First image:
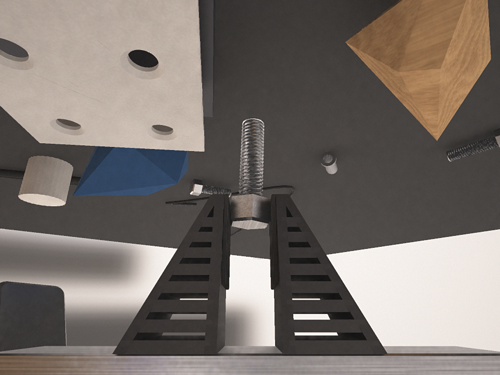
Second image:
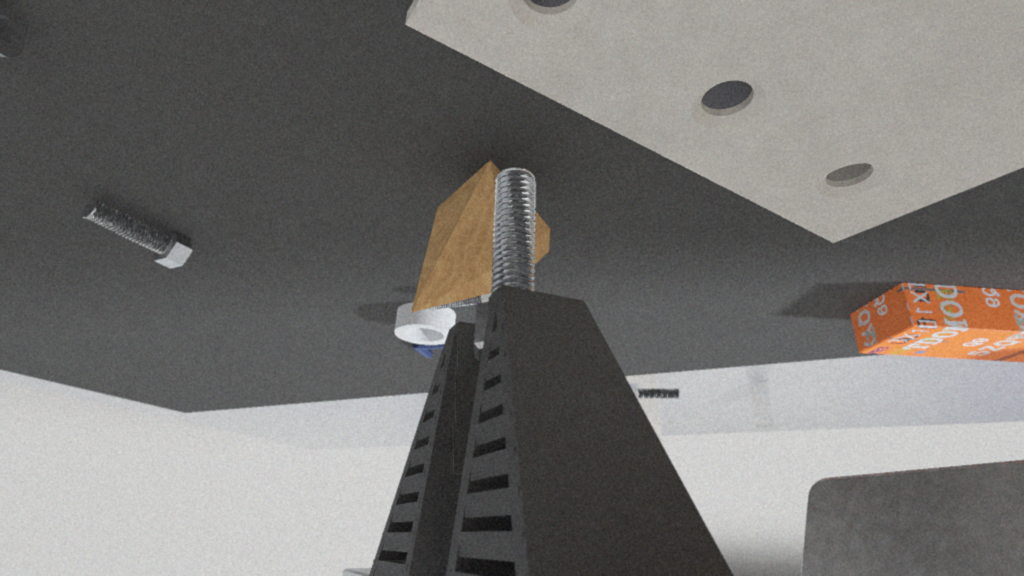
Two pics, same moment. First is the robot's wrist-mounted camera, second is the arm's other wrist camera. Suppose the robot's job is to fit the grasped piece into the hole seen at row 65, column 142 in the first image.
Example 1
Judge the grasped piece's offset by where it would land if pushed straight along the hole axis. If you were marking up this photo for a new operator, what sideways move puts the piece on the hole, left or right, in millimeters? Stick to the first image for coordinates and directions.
Left, 35.7 mm
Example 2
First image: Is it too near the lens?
No
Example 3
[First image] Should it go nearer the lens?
Yes
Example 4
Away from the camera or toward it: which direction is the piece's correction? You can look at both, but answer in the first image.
Toward the camera.
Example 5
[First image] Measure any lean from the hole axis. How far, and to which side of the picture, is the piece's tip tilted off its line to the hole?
2° to the right
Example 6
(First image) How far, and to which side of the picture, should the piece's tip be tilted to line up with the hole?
2° to the left
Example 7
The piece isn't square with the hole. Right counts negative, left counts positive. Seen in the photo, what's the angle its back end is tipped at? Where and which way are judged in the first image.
2°
